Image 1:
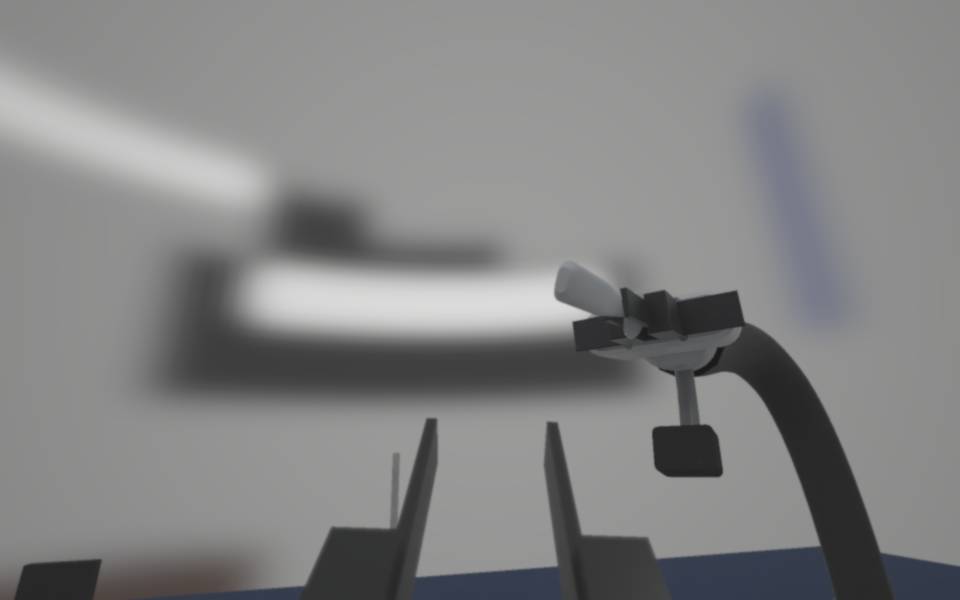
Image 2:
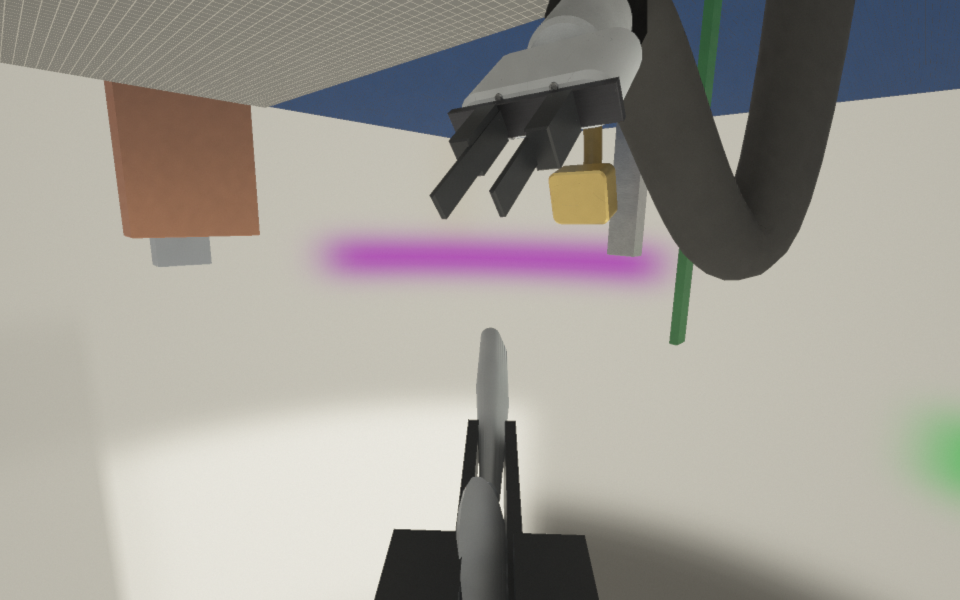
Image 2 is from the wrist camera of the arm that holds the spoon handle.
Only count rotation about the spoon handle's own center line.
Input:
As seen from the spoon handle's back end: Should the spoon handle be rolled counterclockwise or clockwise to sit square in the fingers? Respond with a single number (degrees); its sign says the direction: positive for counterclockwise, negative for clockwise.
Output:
-23.2

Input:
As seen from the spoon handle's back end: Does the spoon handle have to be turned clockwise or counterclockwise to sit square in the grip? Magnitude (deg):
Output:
clockwise, 23.2°

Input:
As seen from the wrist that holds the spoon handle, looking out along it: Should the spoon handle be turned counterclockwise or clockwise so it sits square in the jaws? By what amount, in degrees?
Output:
clockwise, 23.2°
